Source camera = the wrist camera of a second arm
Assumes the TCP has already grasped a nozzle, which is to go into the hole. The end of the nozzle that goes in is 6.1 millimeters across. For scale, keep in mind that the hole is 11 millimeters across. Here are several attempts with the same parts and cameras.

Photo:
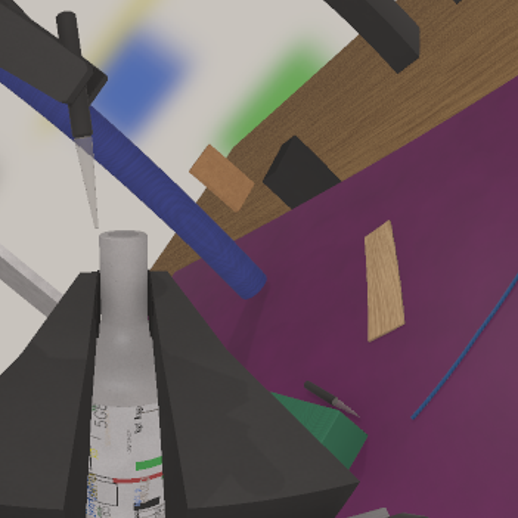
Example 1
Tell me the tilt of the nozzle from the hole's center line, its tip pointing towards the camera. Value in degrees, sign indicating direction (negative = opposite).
+0.7
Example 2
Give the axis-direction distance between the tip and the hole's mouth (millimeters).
3

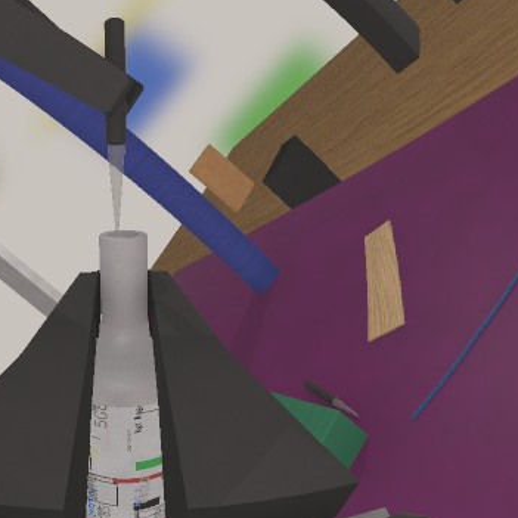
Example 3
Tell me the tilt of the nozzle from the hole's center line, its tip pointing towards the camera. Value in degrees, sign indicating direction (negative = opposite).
-4.9
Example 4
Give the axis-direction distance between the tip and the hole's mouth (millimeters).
1

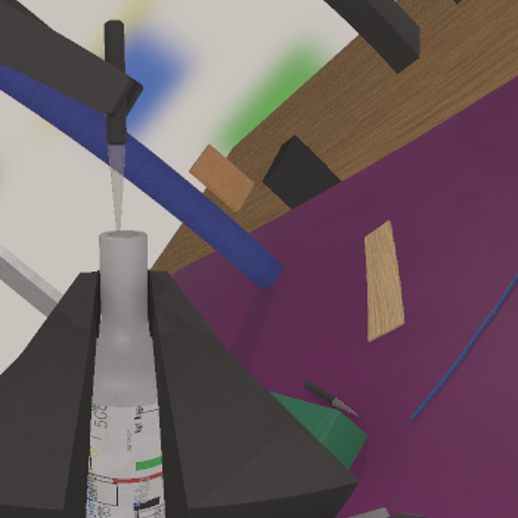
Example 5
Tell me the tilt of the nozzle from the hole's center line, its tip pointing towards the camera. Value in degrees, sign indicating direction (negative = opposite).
+0.1
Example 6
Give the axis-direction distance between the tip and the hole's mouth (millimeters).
0

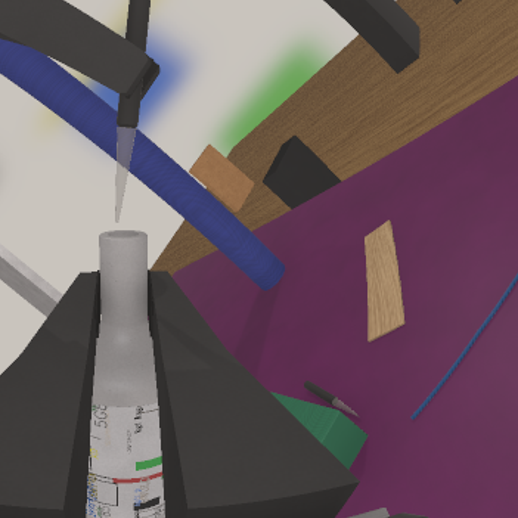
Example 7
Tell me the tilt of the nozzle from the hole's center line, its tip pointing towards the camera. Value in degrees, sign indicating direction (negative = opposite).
-2.6
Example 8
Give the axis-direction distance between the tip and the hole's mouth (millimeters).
6

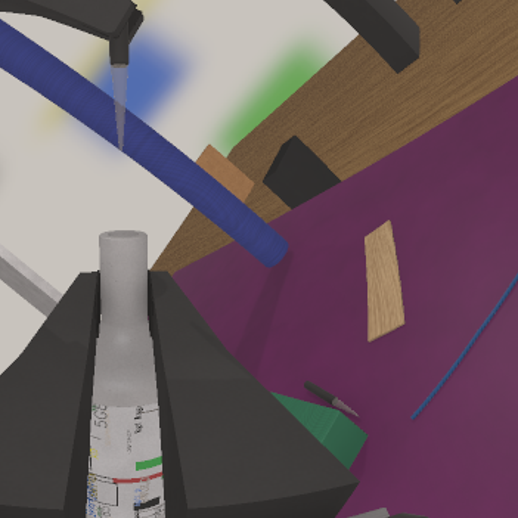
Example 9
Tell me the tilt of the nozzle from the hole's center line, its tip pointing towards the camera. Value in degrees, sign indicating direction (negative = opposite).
+0.2
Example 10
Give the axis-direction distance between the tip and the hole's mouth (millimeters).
29

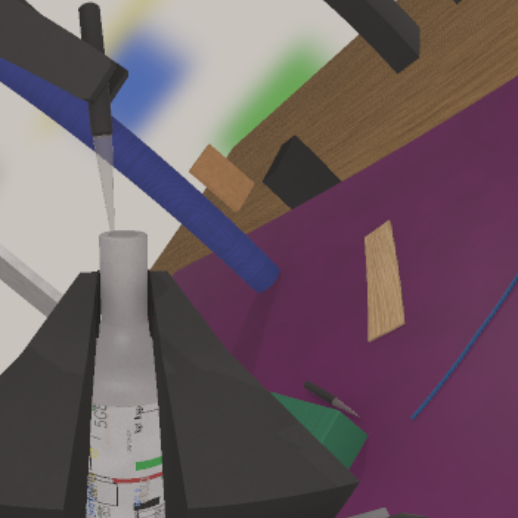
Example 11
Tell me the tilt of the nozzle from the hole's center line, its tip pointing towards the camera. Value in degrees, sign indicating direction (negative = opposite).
+2.1
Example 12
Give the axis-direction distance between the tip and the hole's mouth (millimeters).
3

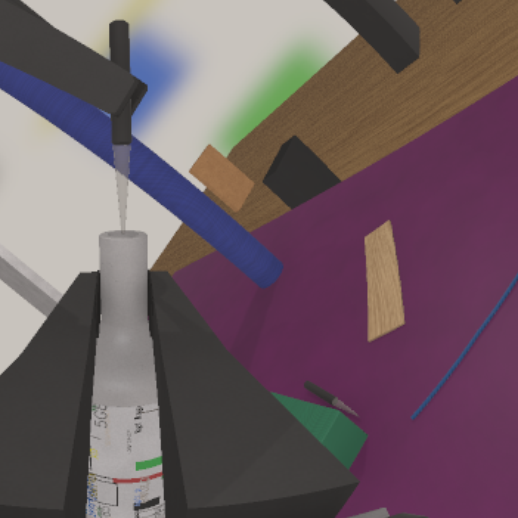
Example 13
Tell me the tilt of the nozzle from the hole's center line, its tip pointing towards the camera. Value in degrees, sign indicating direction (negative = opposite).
0.0
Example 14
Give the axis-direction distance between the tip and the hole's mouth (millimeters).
0

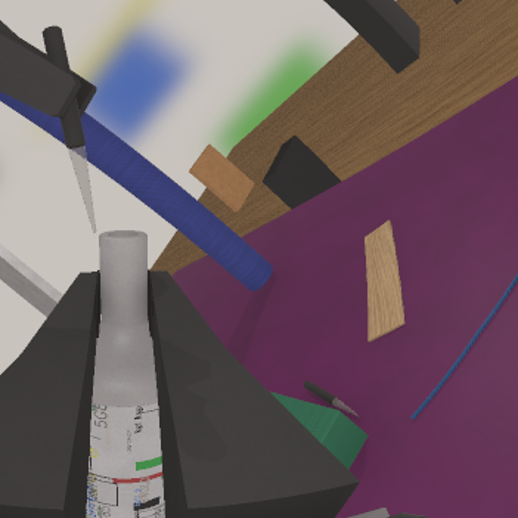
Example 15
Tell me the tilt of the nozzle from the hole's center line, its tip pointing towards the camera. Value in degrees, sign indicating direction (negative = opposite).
-2.3
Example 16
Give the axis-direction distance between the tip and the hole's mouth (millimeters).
0
